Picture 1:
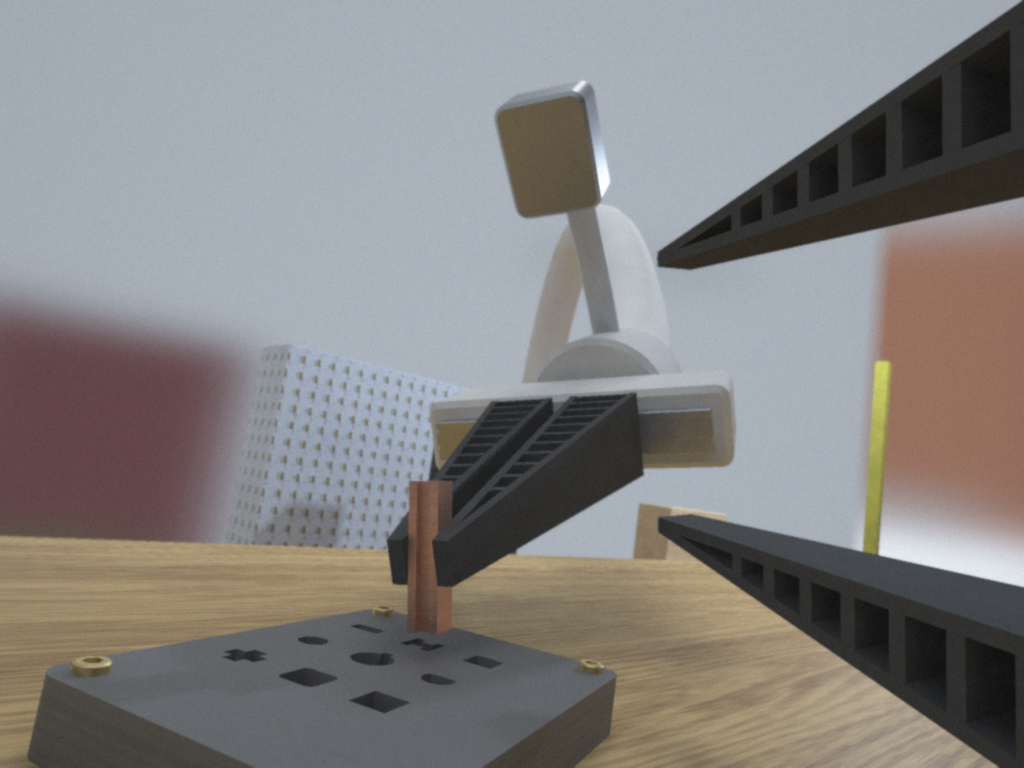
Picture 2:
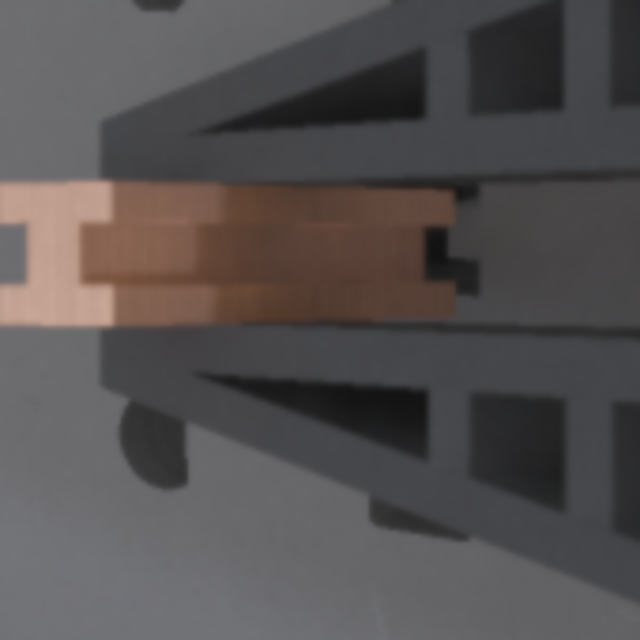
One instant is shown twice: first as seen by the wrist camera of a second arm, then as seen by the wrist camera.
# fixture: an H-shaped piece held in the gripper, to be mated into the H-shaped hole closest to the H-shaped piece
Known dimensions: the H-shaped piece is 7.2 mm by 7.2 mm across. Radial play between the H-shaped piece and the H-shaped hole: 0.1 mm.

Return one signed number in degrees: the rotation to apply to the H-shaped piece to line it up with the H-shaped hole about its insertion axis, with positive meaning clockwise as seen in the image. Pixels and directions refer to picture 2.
5
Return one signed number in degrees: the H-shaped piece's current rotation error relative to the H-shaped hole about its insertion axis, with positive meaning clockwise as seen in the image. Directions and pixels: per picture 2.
-5
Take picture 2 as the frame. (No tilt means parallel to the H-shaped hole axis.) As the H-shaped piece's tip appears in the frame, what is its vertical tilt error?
Tip tilted down
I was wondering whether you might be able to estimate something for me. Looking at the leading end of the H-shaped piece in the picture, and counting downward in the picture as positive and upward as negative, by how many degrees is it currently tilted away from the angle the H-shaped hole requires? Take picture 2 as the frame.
+9°
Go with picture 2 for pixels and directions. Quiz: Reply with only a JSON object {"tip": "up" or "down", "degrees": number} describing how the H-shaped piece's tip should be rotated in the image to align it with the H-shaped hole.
{"tip": "up", "degrees": 9}
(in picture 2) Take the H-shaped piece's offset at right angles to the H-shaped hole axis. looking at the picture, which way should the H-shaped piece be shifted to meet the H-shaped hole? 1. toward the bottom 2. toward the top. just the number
2
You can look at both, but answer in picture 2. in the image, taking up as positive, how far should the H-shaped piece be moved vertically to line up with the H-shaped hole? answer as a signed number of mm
+1.0 mm
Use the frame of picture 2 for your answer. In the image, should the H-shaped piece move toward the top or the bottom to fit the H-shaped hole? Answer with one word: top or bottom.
top
